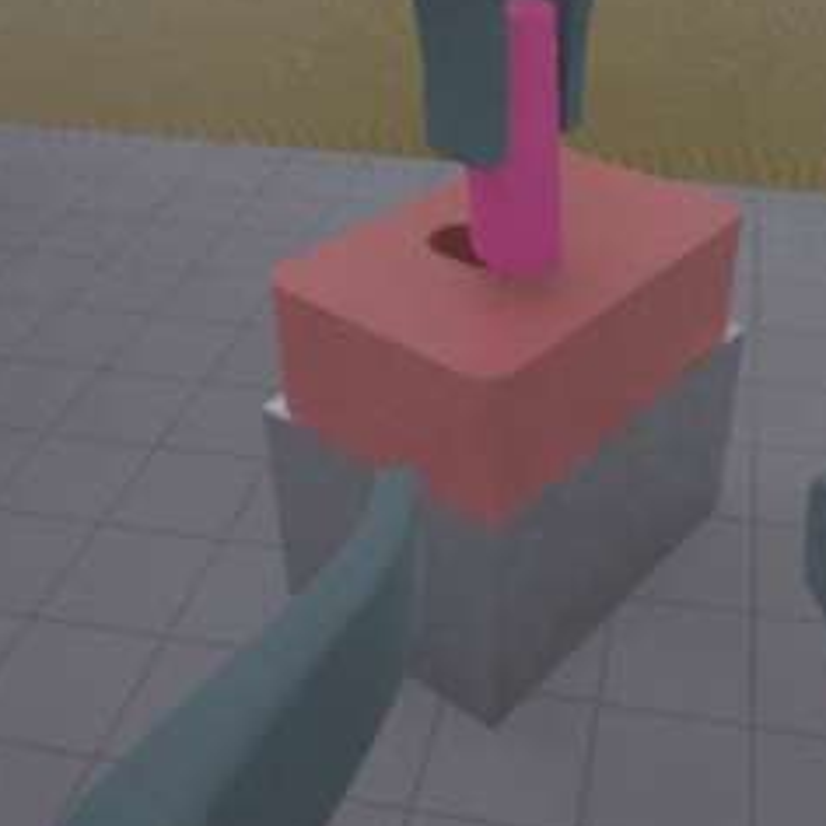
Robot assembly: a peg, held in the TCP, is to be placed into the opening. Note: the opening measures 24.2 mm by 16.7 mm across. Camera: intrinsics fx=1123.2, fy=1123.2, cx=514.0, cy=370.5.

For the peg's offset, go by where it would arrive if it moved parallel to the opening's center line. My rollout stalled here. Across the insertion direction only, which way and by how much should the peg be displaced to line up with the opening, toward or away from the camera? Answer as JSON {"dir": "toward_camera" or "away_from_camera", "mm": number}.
{"dir": "away_from_camera", "mm": 10.1}
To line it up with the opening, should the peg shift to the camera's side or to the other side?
the other side
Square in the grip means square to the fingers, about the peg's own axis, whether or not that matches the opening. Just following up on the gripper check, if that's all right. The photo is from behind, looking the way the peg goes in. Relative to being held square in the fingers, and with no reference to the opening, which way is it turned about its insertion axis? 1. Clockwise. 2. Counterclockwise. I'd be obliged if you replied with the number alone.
1
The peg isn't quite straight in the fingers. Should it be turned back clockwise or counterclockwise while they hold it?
It should be turned back counterclockwise, 21 degrees.
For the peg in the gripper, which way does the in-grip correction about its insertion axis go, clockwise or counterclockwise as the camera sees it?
counterclockwise
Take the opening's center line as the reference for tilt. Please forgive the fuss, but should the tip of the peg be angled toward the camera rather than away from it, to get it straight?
No
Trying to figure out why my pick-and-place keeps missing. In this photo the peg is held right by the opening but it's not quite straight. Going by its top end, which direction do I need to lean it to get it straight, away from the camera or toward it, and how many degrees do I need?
Toward the camera, 3°
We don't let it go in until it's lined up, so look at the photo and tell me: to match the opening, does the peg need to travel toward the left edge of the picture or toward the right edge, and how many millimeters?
Toward the left edge, 9.0 mm
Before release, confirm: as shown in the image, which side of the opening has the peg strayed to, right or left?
Right
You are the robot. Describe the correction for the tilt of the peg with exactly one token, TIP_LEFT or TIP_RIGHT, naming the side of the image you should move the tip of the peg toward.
TIP_LEFT
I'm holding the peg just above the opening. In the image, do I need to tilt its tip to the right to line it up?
No
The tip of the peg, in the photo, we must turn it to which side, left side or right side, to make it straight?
left
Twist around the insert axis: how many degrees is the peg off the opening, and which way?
21°, clockwise
